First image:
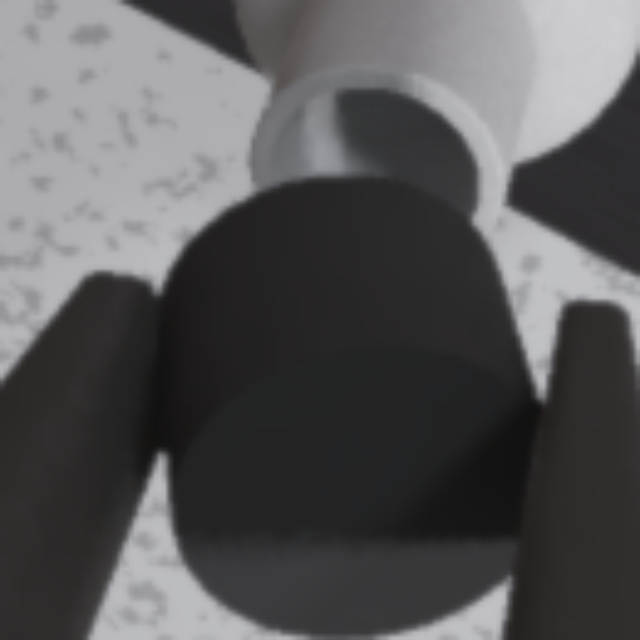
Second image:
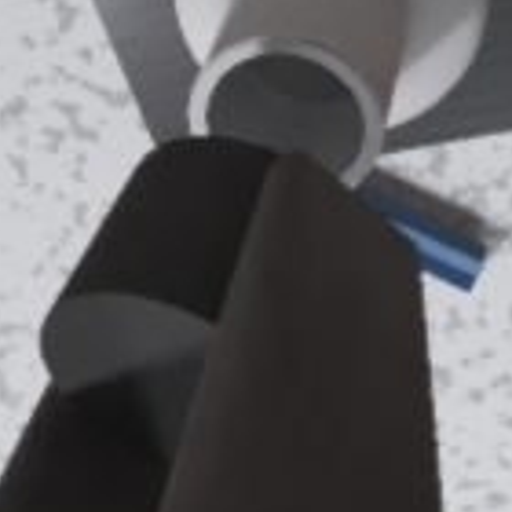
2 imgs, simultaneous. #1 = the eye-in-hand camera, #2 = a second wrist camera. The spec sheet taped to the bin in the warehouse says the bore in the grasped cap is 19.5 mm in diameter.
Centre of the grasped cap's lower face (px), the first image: (329, 320)
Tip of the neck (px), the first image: (375, 178)
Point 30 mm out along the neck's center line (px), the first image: (282, 468)
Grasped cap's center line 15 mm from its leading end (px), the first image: (361, 479)
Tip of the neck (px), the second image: (284, 124)
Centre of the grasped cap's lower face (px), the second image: (252, 233)
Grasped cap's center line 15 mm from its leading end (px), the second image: (179, 373)
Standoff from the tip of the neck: 17 mm
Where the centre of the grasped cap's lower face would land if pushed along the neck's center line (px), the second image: (287, 129)
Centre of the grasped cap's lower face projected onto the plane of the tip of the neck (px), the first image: (377, 172)
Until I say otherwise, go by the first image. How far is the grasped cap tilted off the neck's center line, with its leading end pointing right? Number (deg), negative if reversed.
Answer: -17
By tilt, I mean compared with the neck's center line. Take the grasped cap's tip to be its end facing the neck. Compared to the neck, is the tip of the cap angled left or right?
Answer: Left.
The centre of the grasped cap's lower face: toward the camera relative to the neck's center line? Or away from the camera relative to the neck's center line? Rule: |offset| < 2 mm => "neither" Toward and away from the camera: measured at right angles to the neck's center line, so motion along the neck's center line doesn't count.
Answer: neither
